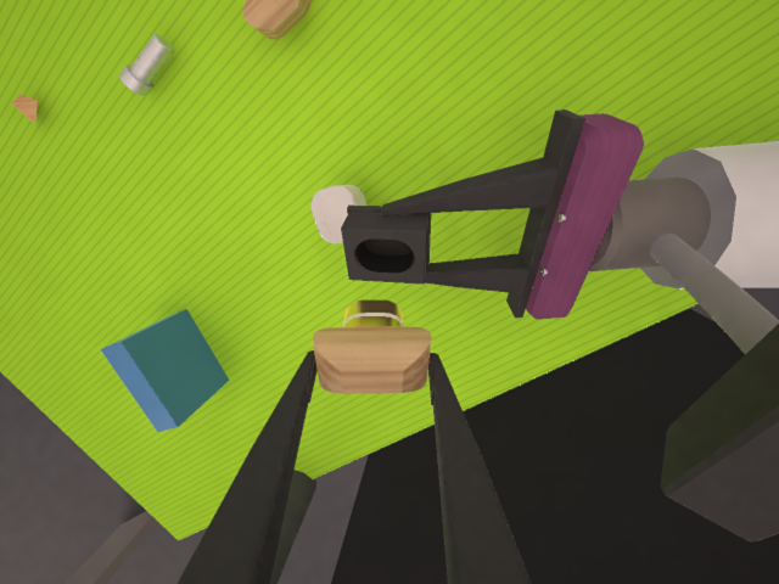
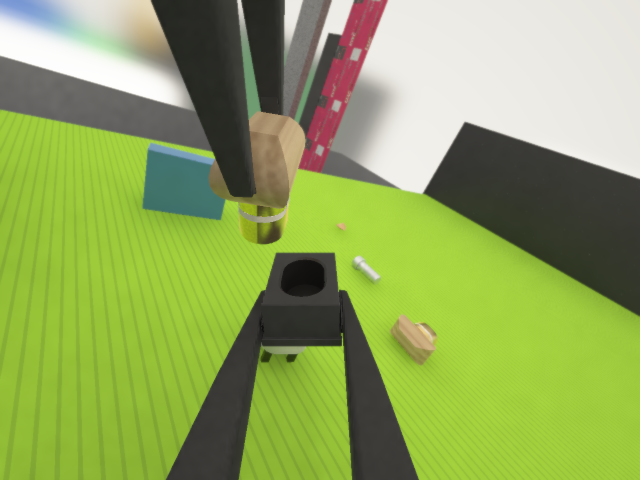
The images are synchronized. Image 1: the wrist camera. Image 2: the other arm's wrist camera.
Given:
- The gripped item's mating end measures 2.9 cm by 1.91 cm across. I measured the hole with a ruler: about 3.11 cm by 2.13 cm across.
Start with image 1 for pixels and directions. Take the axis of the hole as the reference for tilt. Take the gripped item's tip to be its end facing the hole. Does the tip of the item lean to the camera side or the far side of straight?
It leans to the far side, by 11°.
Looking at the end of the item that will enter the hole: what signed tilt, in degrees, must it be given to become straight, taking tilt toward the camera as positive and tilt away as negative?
11°
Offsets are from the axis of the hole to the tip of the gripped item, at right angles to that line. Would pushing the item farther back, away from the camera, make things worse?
Yes
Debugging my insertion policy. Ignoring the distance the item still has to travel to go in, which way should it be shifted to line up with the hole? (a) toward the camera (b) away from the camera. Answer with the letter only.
a
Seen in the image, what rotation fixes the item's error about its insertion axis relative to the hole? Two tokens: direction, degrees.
anticlockwise 3
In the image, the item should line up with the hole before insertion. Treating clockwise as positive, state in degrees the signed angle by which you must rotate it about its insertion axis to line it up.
-3°
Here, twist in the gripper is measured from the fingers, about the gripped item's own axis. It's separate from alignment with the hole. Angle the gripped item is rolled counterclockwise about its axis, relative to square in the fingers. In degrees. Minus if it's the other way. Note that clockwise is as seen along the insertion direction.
0
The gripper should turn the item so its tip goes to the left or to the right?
So the tip goes to the right.
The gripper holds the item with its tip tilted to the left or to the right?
The tip is tilted to the left.
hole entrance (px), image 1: (384, 258)
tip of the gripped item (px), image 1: (373, 314)
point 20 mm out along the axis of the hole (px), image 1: (377, 281)
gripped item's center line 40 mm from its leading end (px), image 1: (372, 373)
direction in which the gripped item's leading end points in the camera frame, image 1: [-0.03, -0.53, 0.85]
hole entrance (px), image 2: (303, 274)
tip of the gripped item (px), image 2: (264, 225)
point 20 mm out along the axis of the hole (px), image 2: (302, 239)
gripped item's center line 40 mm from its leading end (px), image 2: (266, 136)
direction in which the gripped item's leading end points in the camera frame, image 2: [-0.14, 0.77, 0.62]
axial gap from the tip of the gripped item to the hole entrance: 0.0263 m
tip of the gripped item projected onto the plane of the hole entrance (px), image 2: (270, 272)
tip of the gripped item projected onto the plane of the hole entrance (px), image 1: (382, 282)
